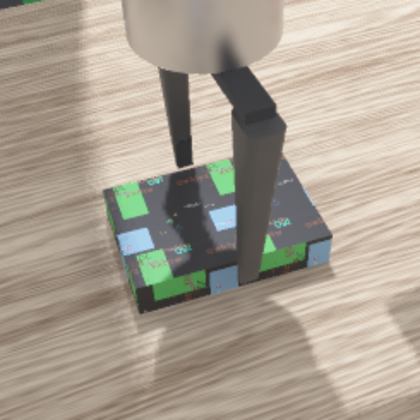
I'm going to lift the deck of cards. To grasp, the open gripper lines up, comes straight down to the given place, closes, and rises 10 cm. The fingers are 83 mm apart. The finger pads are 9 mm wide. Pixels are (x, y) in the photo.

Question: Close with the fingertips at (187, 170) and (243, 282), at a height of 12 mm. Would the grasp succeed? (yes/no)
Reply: yes
